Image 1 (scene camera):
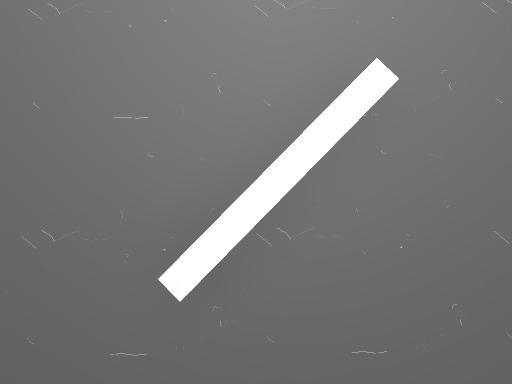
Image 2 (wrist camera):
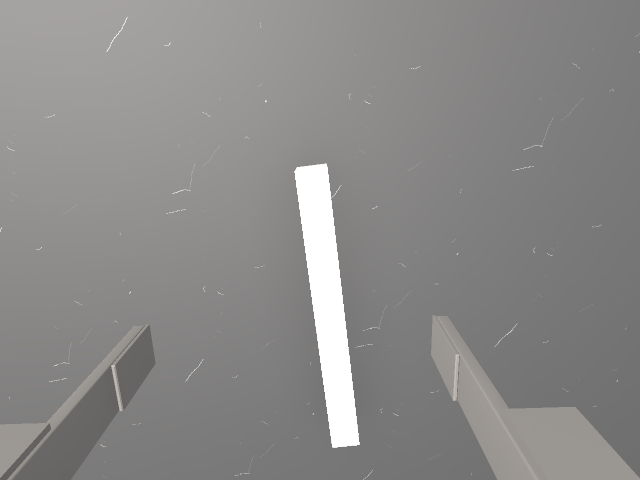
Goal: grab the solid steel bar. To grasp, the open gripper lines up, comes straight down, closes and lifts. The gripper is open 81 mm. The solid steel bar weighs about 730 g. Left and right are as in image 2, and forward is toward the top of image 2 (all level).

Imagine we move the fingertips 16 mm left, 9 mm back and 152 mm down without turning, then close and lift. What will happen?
It swings in the fingers, since they grip too far from its center of mass.

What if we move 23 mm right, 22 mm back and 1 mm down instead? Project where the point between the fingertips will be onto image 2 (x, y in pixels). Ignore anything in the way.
[369, 403]

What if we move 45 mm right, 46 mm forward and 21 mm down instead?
[439, 170]

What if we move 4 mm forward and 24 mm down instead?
[296, 294]
